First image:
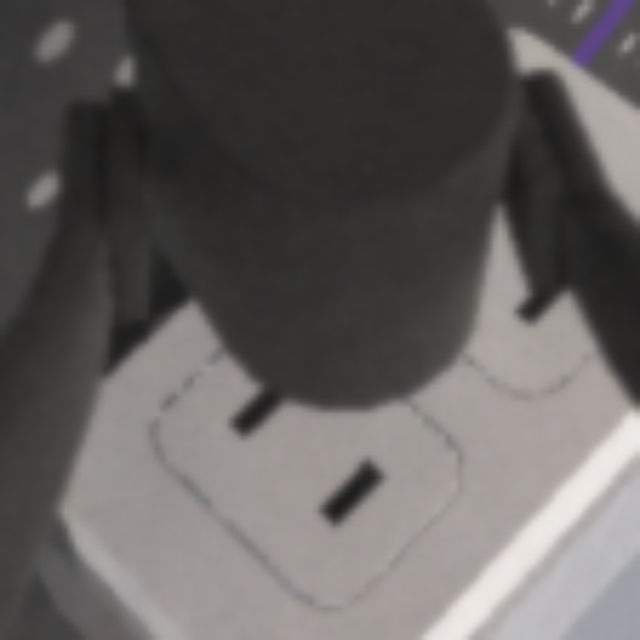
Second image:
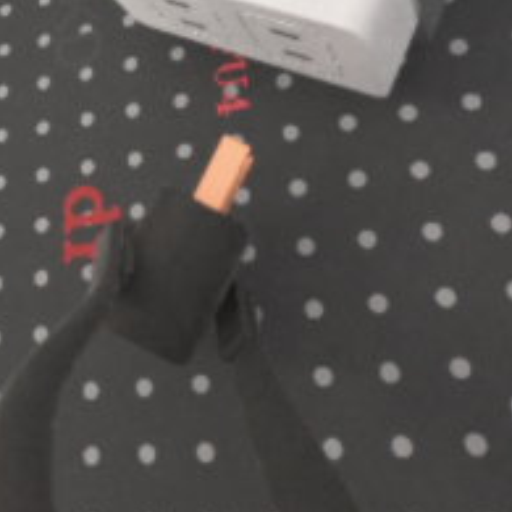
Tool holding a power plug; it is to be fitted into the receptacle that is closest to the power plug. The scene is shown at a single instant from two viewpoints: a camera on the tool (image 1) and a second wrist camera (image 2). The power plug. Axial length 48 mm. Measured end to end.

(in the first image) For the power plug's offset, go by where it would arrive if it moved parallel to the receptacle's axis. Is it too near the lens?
No

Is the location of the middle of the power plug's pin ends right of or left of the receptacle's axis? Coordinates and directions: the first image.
right

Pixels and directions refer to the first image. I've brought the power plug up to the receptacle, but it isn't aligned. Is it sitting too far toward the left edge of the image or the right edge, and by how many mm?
The right edge, 1 mm

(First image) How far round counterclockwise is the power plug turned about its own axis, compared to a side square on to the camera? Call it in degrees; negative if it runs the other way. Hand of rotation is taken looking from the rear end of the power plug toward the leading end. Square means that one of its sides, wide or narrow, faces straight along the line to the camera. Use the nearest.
33

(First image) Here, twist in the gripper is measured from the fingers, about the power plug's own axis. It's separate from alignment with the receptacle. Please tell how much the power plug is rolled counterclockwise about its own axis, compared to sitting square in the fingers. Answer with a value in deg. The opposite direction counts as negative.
26

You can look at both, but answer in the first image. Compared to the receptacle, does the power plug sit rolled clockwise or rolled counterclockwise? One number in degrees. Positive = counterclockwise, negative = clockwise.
-14

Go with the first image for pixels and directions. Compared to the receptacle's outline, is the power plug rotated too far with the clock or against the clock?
with

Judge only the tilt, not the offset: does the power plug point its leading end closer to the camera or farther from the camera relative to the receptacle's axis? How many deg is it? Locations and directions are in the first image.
closer, 2°
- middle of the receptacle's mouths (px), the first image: [305, 449]
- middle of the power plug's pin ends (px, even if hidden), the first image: [309, 329]
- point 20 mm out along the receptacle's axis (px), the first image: [298, 372]
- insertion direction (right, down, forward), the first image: [0.11, 0.59, 0.80]
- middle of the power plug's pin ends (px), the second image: [239, 146]
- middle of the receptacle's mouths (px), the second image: [291, 45]
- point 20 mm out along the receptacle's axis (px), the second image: [258, 120]
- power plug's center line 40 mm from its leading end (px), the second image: [160, 305]
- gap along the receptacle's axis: 27 mm
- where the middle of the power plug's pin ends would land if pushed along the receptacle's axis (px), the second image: [285, 43]
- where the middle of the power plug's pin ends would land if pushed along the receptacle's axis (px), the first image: [317, 440]

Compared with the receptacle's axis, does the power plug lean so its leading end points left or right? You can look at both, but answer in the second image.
right

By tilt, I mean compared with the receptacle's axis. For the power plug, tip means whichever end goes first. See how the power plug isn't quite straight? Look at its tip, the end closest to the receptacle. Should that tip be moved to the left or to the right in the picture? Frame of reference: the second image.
Left
